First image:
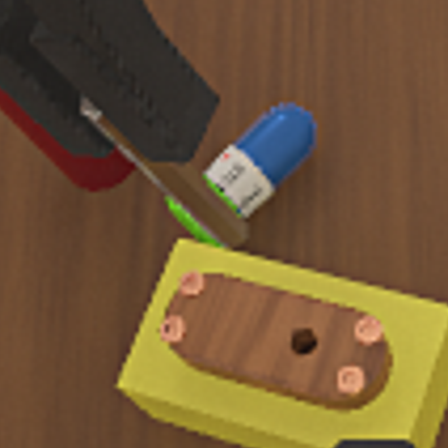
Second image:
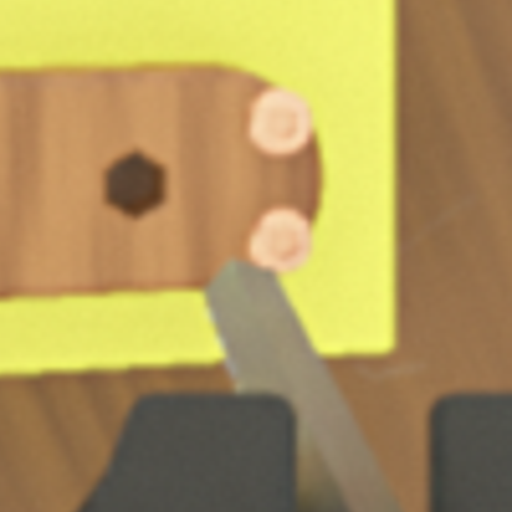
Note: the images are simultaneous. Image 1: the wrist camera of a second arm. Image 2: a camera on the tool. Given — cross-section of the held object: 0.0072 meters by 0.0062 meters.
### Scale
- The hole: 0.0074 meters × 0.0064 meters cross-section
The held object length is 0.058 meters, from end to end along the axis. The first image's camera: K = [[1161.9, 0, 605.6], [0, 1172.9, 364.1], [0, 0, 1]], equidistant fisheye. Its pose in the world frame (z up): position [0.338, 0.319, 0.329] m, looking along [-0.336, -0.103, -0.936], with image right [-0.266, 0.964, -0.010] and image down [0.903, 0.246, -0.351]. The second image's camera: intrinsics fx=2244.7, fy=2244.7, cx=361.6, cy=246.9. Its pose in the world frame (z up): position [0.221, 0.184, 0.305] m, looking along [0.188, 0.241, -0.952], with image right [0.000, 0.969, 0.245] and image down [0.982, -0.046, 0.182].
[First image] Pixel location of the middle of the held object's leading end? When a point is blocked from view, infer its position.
[233, 234]
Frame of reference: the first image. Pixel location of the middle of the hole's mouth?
[303, 341]
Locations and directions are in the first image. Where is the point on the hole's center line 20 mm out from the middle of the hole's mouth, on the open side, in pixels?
[281, 308]
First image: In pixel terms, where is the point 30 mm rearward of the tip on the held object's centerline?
[170, 171]
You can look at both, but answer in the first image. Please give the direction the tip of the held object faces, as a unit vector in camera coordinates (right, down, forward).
[0.09, 0.27, 0.96]
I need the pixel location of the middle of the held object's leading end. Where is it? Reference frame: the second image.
[243, 297]
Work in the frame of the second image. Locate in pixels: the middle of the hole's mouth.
[136, 186]
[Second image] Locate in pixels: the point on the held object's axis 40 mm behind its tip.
[330, 486]
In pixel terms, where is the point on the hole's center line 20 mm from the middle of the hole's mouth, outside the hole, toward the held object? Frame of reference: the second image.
[167, 218]
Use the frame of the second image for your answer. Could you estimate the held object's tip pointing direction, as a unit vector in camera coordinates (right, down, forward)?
[-0.19, -0.28, 0.94]
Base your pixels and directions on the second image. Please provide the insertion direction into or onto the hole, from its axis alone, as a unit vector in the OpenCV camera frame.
[-0.25, -0.18, 0.95]
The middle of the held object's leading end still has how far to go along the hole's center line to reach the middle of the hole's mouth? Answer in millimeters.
57.7 mm
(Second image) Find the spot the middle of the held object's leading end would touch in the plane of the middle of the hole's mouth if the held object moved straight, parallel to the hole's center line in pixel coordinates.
[136, 186]
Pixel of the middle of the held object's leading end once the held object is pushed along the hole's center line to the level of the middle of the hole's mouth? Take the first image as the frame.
[303, 341]
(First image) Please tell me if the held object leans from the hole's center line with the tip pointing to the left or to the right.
right
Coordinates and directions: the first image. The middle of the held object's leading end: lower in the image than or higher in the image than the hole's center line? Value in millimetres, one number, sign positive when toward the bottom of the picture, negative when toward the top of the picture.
0.0
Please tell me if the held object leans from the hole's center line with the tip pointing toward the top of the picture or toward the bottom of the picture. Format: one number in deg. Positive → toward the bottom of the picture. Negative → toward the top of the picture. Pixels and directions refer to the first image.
-4.8
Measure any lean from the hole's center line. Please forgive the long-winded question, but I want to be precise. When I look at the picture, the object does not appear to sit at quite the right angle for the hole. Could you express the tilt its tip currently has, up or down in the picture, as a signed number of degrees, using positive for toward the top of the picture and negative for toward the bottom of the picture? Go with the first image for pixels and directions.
+4.8°
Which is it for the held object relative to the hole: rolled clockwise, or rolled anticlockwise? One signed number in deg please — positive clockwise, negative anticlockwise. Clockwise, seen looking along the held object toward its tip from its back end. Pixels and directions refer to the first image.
-16.7
